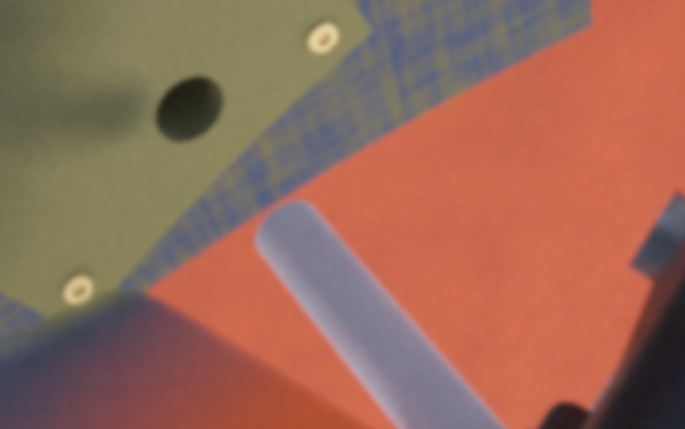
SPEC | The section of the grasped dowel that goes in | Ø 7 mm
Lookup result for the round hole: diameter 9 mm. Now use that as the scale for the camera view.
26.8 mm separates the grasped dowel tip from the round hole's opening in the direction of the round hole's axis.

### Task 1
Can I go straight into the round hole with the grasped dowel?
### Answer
Yes. It's lined up and straight, so push it straight in.
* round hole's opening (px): [189, 109]
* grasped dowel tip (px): [286, 229]
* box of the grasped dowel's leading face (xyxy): [255, 200, 317, 258]
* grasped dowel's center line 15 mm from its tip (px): [359, 318]
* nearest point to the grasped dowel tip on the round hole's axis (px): [286, 228]
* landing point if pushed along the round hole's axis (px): [189, 110]
